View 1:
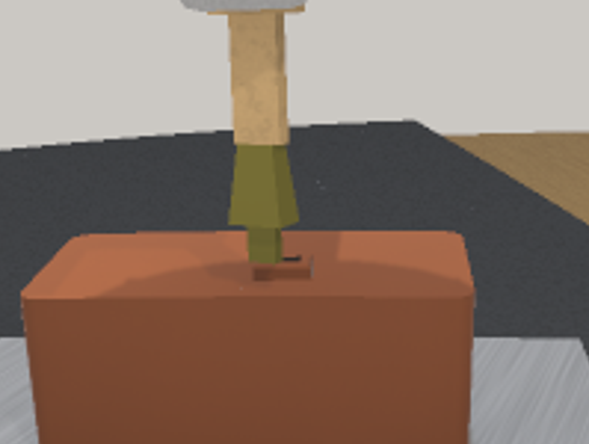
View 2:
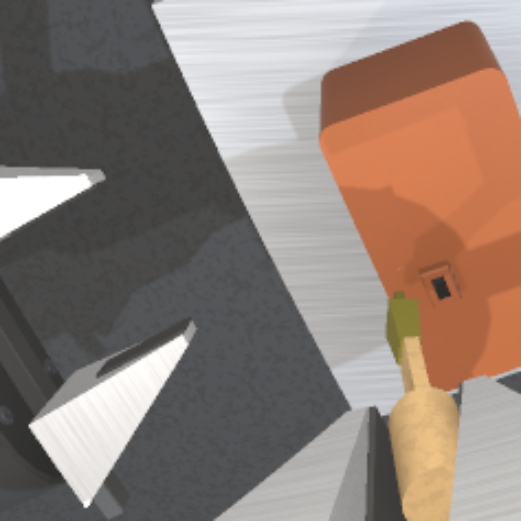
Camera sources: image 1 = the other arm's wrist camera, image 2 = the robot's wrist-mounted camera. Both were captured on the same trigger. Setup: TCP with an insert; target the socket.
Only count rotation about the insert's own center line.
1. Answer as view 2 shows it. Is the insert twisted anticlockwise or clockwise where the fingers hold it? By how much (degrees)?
24.5° clockwise

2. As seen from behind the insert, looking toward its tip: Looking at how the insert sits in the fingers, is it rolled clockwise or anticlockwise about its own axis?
Clockwise

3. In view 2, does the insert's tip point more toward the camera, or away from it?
Away

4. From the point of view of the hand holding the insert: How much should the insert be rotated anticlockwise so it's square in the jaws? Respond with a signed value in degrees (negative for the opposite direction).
+24.5
